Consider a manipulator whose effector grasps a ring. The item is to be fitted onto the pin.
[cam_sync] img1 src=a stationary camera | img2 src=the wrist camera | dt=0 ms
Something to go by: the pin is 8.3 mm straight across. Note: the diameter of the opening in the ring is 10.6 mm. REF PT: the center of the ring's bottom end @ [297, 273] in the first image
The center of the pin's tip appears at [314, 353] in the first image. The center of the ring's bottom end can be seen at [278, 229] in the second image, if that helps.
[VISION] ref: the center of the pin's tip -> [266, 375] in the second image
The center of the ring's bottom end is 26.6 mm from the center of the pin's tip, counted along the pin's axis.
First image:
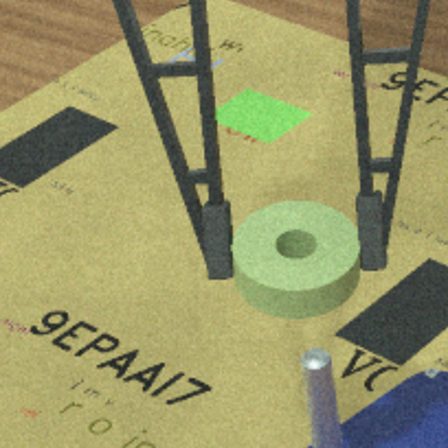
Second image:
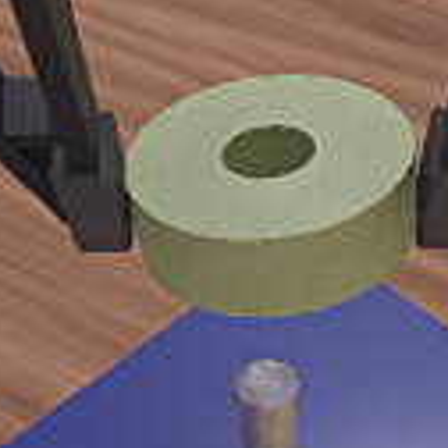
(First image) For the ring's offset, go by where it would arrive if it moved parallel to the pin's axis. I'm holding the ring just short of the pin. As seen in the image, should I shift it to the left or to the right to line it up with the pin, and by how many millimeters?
To the right, 1.6 mm
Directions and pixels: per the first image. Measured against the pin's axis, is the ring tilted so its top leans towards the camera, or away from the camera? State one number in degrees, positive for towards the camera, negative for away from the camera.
9
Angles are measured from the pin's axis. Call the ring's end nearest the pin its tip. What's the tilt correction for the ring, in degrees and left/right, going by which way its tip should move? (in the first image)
4° right
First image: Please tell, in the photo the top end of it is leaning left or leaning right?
right
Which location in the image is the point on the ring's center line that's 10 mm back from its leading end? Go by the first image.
[296, 246]
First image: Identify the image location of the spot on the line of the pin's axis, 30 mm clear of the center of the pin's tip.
[302, 263]
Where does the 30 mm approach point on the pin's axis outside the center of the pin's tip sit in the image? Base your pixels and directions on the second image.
[263, 207]
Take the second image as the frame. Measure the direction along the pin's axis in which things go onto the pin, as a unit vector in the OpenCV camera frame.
[0.00, 0.59, 0.81]
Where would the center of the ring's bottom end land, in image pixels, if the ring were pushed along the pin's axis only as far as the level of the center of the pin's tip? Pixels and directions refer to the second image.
[279, 376]
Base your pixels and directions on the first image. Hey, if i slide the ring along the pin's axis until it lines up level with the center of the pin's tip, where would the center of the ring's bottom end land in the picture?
[308, 353]
